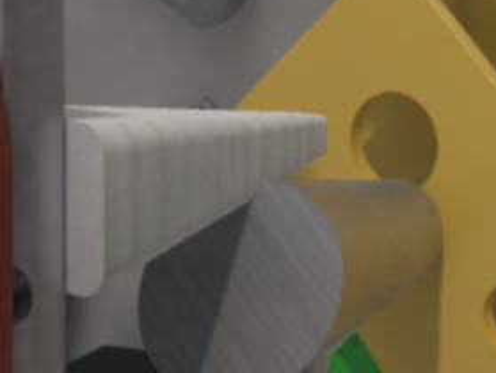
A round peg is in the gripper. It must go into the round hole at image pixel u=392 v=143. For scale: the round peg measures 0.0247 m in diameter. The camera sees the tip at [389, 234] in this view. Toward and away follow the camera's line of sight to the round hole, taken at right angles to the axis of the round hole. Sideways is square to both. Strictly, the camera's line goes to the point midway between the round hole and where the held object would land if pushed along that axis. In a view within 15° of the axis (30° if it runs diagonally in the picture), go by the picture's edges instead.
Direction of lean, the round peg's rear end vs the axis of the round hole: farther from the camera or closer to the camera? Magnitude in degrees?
26° closer

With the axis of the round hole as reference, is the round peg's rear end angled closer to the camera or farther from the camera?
Closer

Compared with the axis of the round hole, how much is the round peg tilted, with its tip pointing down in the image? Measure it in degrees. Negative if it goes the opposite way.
5

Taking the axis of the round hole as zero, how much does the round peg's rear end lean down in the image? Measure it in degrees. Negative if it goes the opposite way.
-5

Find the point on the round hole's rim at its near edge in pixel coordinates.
[432, 122]

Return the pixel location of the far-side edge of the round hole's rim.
[354, 163]

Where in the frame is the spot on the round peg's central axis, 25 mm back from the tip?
[361, 244]

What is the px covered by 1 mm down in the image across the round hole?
4.1

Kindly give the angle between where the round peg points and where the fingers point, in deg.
29

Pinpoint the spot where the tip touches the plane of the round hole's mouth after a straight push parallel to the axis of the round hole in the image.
[405, 224]

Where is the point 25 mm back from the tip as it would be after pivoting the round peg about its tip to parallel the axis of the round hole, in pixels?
[316, 279]
